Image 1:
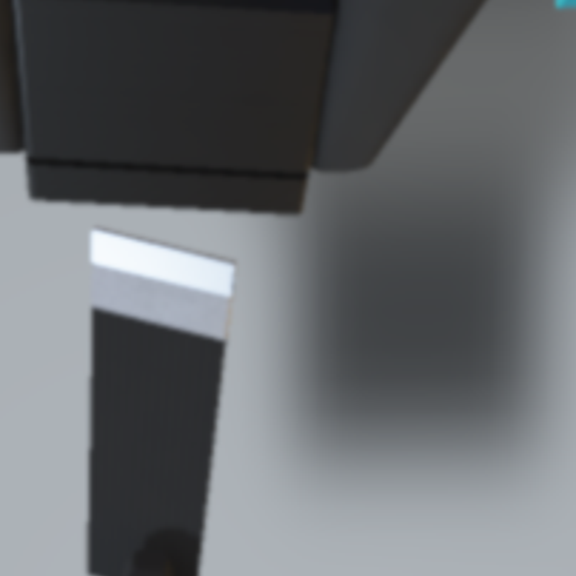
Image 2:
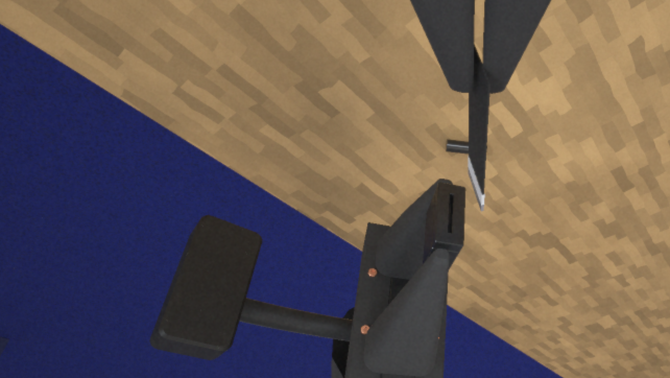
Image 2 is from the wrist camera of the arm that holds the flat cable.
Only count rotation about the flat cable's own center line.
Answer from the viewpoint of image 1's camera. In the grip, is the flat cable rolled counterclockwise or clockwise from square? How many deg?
Clockwise, 17.3°
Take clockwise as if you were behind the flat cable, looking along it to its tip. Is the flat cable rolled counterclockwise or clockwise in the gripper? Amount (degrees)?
Counterclockwise, 17.3°
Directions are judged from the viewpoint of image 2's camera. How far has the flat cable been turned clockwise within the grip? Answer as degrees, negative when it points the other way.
-17.3
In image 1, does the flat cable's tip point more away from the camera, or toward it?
Toward
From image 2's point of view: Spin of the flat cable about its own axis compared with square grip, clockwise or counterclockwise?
Counterclockwise
